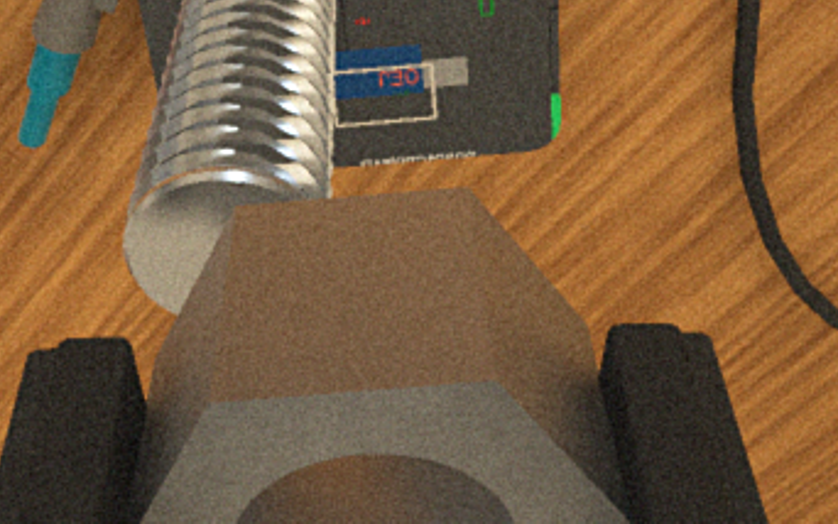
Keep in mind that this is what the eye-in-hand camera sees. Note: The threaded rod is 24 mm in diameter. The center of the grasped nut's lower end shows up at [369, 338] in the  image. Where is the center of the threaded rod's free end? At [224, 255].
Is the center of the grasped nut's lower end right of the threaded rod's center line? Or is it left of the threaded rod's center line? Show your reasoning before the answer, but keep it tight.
Leading end at [369, 338], threaded rod at [224, 255]
Gap along the axis ≈ 10.9 mm
Pushed straight on, it lands at [367, 253]
Its miss has a component of 142.6 px right
Scale that way ≈ 8.9 px/mm
Offset = 142.6 / 8.9 = 16.0 mm
Answer: Right
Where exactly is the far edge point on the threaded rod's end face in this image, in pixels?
[223, 325]
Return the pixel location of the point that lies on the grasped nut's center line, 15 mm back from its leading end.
[373, 486]
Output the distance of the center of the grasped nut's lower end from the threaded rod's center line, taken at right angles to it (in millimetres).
16.1 mm
